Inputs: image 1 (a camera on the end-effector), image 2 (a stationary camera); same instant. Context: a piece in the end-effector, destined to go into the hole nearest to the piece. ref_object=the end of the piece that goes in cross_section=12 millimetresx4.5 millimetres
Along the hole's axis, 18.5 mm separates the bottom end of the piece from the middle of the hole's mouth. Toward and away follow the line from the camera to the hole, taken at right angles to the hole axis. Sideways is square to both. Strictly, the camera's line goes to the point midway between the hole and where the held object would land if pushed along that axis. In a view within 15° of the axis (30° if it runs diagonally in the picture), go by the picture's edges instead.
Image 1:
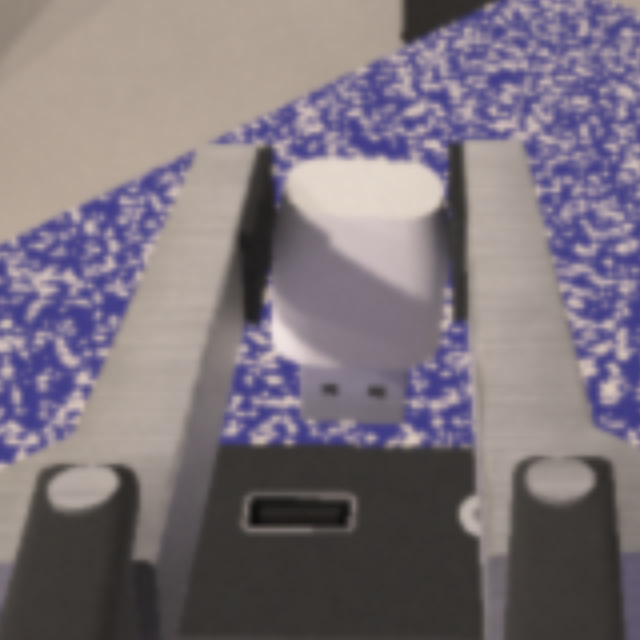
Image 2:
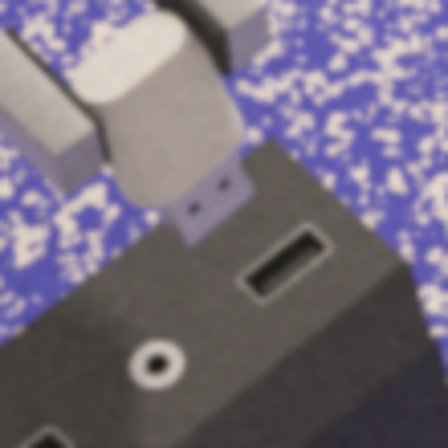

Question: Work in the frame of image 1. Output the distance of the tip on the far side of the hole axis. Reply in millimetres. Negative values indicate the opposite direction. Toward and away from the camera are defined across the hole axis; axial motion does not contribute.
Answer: -2.6
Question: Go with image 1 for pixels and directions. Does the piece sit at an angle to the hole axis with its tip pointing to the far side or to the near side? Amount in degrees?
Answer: Far side, 8 deg
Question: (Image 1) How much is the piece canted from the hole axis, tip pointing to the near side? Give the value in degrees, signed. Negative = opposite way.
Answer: -8
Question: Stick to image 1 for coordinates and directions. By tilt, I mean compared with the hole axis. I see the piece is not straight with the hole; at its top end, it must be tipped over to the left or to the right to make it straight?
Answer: It must be tipped to the left.
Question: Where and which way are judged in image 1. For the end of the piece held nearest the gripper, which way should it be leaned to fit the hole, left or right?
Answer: left
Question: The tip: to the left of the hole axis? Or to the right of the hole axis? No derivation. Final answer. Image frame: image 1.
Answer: Right
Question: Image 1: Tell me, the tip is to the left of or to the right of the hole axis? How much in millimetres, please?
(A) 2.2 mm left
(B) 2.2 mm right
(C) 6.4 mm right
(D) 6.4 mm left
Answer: C
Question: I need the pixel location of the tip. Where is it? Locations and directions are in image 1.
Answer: (352, 408)
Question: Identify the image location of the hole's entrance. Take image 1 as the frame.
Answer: (299, 512)
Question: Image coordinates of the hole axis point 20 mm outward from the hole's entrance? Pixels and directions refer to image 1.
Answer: (297, 384)
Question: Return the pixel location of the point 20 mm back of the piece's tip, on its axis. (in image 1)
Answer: (359, 284)
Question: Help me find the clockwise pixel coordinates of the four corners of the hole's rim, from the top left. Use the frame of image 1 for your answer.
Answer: (249, 496), (352, 497), (350, 529), (245, 528)
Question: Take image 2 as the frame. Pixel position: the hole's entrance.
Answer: (285, 263)
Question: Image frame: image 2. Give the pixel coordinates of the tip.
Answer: (213, 212)
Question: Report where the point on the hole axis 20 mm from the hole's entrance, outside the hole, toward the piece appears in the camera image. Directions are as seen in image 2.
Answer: (257, 187)
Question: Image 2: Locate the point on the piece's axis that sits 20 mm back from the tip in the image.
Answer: (164, 123)
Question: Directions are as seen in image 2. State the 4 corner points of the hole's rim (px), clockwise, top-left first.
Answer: (239, 280), (307, 226), (330, 247), (262, 301)
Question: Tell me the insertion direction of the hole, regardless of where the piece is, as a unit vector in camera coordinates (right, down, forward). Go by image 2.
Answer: [0.01, 0.46, 0.89]
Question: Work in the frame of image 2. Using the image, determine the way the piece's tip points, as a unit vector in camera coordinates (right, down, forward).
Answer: [0.14, 0.52, 0.84]
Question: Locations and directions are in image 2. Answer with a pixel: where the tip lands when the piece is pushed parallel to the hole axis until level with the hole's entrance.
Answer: (239, 282)
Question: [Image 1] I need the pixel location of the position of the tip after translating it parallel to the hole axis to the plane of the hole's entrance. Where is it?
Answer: (352, 527)
